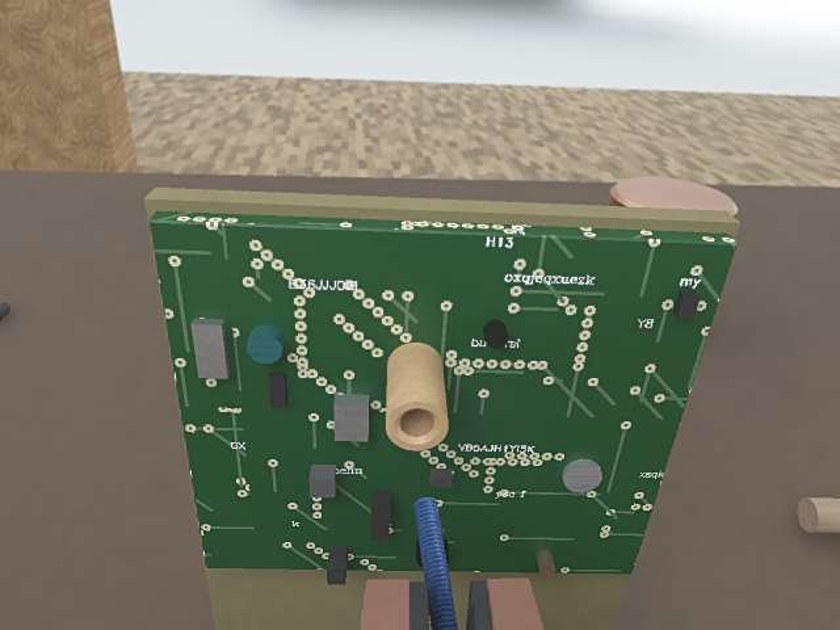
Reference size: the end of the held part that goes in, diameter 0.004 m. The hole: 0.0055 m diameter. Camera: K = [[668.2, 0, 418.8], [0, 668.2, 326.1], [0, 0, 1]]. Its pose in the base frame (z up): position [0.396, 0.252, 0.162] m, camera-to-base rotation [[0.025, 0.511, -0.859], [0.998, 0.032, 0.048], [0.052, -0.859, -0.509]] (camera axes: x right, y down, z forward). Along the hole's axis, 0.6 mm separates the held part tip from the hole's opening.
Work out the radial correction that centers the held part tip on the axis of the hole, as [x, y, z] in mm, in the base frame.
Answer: [0.0, -2.2, 15.8]

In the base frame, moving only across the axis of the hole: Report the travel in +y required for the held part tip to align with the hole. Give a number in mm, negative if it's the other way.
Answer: -2

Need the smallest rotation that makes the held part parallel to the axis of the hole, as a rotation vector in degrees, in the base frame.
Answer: [0, -12, -6]

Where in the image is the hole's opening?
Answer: (417, 426)

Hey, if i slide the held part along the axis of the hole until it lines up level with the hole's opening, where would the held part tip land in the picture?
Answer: (425, 500)

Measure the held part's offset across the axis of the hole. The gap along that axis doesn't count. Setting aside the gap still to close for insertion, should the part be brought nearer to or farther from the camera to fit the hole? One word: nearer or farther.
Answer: nearer

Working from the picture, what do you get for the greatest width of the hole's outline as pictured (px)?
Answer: 35

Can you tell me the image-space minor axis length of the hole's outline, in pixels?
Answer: 28

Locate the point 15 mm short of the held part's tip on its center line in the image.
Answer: (438, 589)

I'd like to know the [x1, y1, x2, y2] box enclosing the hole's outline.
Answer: [399, 412, 434, 440]

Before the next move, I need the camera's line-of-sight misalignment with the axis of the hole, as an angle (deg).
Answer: 39

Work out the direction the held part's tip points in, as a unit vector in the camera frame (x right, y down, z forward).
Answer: [-0.12, -0.67, 0.73]

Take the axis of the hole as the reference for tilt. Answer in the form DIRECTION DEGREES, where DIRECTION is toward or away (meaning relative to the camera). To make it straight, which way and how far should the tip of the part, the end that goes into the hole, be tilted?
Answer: away 12

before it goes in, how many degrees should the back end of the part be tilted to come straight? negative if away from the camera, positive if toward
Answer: +12°

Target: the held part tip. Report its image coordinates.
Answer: (425, 503)

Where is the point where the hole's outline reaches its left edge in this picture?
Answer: (399, 427)

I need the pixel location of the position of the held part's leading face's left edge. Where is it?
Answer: (414, 504)

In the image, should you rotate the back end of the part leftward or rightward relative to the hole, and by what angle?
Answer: Leftward, 5°

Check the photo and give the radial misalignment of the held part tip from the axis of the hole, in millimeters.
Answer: 16
